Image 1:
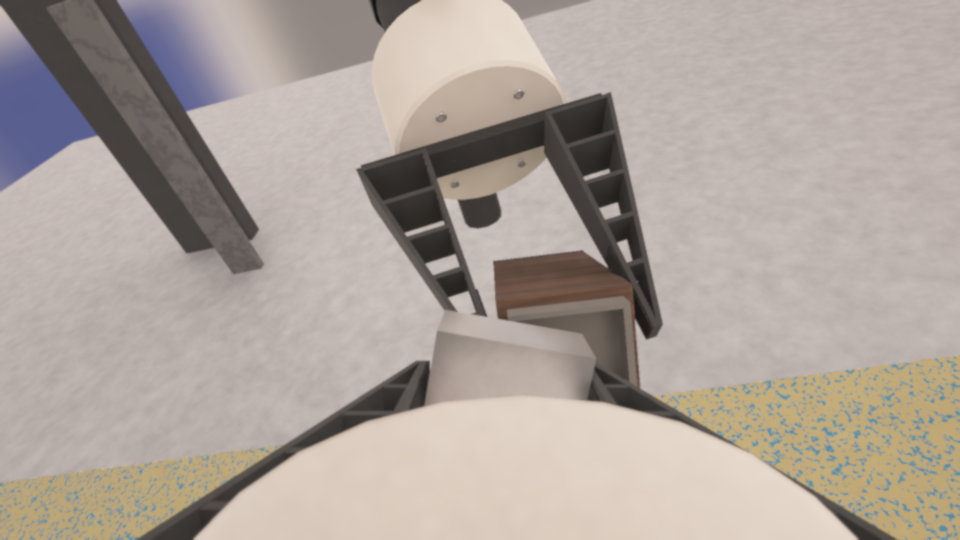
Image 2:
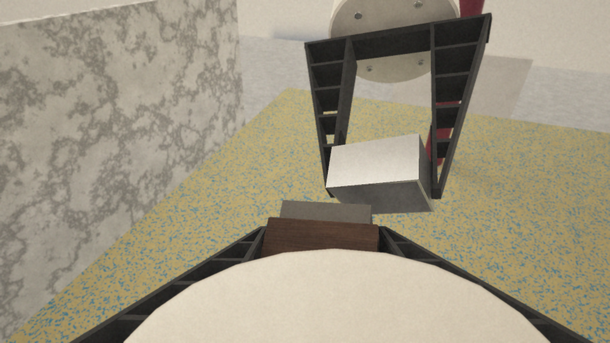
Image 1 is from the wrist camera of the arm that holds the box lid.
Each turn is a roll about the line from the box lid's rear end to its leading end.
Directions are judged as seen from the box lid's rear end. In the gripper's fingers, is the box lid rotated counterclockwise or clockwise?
clockwise
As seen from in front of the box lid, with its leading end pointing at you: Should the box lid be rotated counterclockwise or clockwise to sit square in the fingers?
clockwise
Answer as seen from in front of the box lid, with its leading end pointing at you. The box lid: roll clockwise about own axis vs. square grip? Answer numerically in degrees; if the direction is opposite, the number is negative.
-10
